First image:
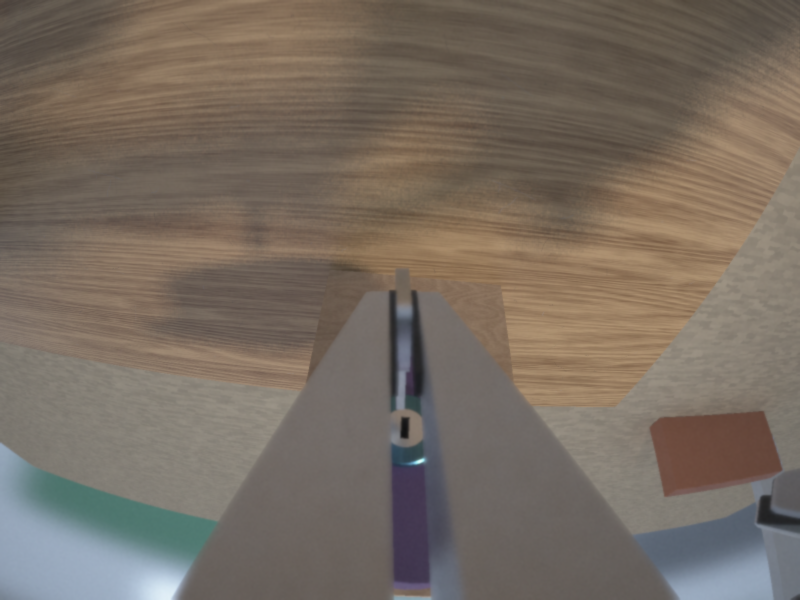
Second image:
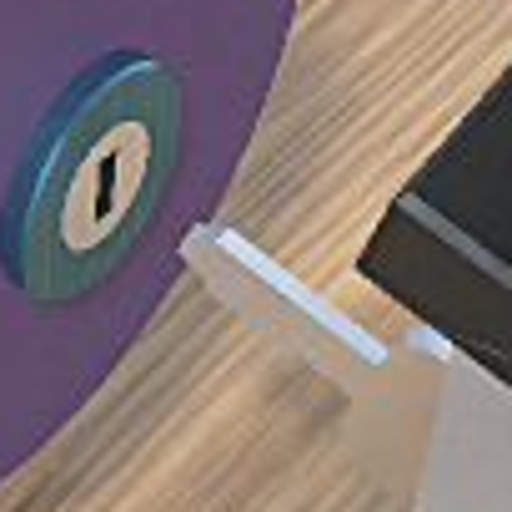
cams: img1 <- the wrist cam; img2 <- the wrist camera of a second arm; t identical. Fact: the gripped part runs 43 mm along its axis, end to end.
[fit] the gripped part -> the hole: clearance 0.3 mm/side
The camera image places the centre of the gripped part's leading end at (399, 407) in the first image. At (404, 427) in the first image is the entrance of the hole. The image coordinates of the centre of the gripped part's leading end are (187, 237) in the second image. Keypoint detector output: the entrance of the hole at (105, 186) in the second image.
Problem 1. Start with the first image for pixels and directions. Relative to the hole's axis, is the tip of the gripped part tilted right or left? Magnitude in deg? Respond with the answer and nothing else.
6 deg right
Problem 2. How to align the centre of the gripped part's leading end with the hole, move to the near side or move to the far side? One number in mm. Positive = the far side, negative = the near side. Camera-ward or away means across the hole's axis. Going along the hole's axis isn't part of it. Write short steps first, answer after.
The first image: tip at (399, 407), hole at (404, 427)
The second image: tip at (187, 237), hole at (105, 186)
Let g be the gap along the axis, d the offset away from the first image's camera, and s the offset to the right in the first image
s ≈ -2.7 mm
In the first image it looks 5.8 mm out along the axis: 0.42 g + 0.91 d + 0.02 s = 5.8
In the second image it looks 9.1 mm out along the axis: 0.9 g + 0.28 d - 0.33 s = 9.1
Solving: g = 8.3 mm, d = 2.6 mm
Answer: -2.6
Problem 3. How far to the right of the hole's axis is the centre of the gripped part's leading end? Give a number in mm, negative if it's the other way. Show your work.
Tip at (399, 407), hole at (404, 427)
Gap along the axis ≈ 8.4 mm
Pushed straight in, it lands at (397, 419)
Its miss has a component of 8.6 px left
Scale that way ≈ 3.2 px/mm
Offset = 8.6 / 3.2 = 2.7 mm
Answer: -2.7
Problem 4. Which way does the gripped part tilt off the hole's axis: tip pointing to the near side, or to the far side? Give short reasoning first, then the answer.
Tip at (399, 407)
30 mm back along its center line: (402, 327)
If it were straight, that would be at (409, 350)
The difference has a component of 23.0 px to the far side
At about 3.25 px/mm, that's 23.0 / 3.25 = 7.1 mm
Its rear end leans asin(7.1 / 30) = 14° that way, so its tip points to the near side
Answer: Near side
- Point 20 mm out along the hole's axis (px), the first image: (411, 397)
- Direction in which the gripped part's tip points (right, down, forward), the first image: [-0.02, 0.83, 0.56]
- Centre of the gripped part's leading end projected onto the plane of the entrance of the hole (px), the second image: (118, 197)
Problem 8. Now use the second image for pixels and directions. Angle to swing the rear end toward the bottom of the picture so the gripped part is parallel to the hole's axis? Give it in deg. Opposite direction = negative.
-7
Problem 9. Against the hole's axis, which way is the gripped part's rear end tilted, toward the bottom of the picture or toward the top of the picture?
Down
